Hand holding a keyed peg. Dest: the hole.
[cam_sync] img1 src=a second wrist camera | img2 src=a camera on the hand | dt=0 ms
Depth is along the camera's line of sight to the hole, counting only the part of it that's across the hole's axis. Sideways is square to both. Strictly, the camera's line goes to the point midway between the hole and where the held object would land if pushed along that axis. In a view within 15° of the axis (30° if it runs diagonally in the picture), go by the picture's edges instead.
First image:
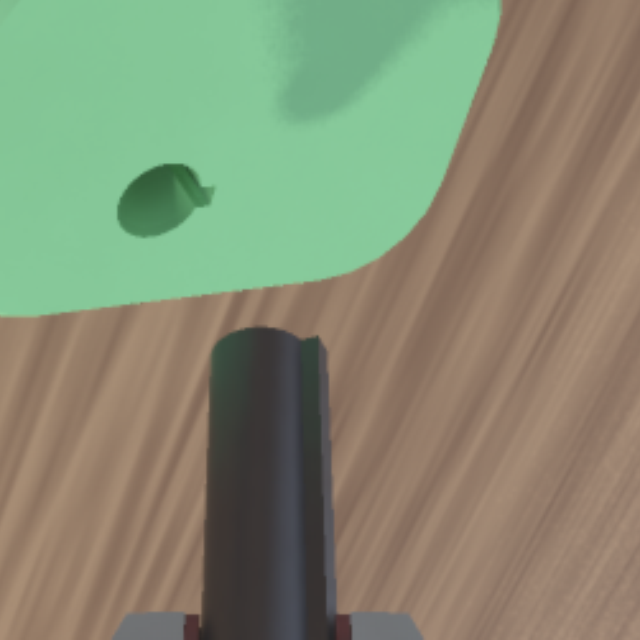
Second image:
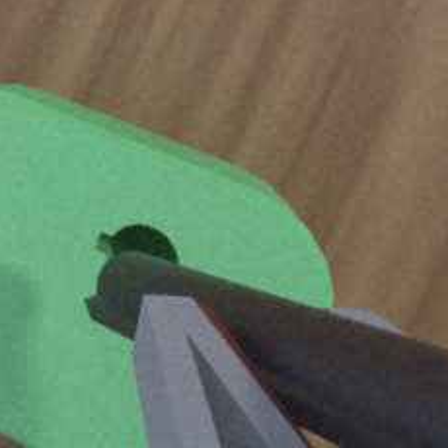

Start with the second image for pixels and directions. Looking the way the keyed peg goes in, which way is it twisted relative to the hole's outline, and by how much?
Counterclockwise, 39°
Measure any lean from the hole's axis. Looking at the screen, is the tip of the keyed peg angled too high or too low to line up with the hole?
Too low
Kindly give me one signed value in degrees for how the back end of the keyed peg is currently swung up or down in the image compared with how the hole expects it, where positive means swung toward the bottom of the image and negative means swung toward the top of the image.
-2°
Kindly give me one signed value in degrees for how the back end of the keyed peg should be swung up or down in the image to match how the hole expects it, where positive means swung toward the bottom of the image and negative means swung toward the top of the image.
+2°
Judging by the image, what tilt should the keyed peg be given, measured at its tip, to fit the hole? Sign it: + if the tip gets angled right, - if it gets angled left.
26°
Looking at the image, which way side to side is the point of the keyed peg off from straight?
Left
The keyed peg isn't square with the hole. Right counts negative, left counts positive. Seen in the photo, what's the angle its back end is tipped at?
-26°
